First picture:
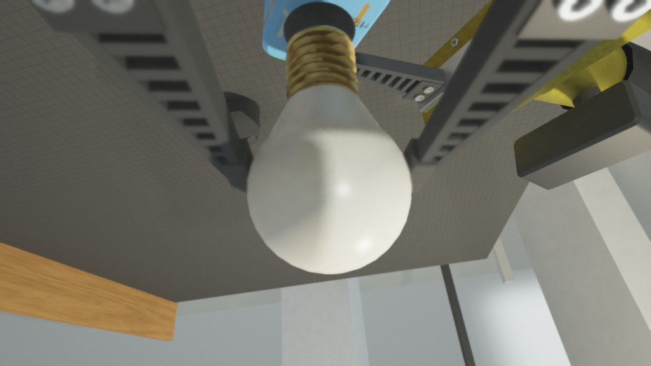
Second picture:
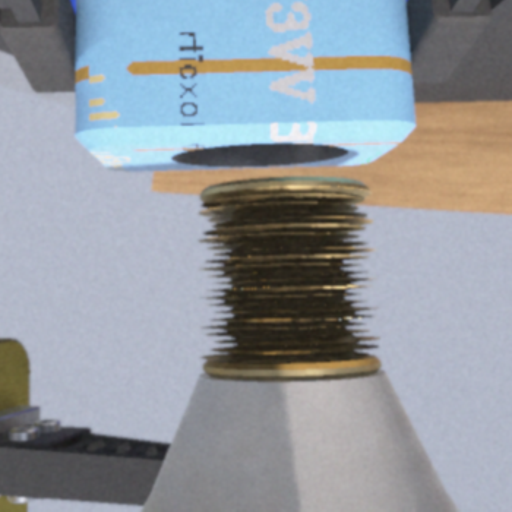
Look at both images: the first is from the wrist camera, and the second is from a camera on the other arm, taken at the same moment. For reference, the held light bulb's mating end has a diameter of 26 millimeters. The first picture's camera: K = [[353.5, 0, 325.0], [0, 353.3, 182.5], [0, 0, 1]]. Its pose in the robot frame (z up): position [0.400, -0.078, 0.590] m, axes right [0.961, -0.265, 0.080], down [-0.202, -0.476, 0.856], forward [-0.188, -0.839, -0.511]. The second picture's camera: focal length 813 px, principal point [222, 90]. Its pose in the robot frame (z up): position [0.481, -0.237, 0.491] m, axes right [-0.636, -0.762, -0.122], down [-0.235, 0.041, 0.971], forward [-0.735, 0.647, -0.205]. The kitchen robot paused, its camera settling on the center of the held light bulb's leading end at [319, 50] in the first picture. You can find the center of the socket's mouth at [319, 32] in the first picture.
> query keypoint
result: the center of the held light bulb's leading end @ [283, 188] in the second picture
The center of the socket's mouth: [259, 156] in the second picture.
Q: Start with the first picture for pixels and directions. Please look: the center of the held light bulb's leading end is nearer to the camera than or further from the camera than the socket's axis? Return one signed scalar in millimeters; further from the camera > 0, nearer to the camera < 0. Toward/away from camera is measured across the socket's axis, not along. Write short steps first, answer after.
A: The first picture: leading end at [319, 50], socket at [319, 32]
The second picture: leading end at [283, 188], socket at [259, 156]
Let g be the gap along the axis, d the offset away from the first picture's camera, and s the offset to the right in the first picture
s ≈ 0.0 mm
In the first picture it looks 6.1 mm out along the axis: 0.7 g + 0.72 d = 6.1
In the second picture it looks 4.8 mm out along the axis: 0.99 g - 0.05 d - 0.12 s = 4.8
Solving: g = 5.0 mm, d = 3.6 mm
=> 3.6

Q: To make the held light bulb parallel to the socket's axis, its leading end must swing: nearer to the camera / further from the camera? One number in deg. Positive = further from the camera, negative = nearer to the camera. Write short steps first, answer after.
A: Leading end at [319, 50]
50 mm back along its center line: [327, 172]
If it were straight, that would be at [322, 171]
The difference has a component of 0.7 px further from the camera
At about 1.3 px/mm, that's 0.7 / 1.3 = 0.5 mm
Its tail end leans asin(0.5 / 50) = 1° that way, so its leading end points nearer to the camera
=> 1

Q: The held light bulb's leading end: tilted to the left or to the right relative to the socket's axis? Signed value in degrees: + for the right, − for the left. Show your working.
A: Leading end at [319, 50]
50 mm back along its center line: [327, 172]
If it were straight, that would be at [322, 171]
The difference has a component of 5.8 px to the right
At about 3.12 px/mm, that's 5.8 / 3.12 = 1.9 mm
Its tail end leans asin(1.9 / 50) = 2° that way, so its leading end points to the left
=> -2
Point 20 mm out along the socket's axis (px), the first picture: [320, 75]
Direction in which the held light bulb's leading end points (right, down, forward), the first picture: [-0.06, -0.92, 0.38]
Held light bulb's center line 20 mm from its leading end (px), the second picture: [289, 328]
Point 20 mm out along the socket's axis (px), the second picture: [265, 292]
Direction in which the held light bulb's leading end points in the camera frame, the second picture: [-0.02, -0.97, 0.25]
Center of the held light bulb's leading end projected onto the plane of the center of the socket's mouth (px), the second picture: [282, 154]
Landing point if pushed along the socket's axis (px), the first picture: [319, 39]

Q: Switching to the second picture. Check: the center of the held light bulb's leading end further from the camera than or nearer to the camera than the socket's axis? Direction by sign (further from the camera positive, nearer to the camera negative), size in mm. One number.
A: -1.3

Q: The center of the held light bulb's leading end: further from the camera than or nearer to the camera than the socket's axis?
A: Nearer
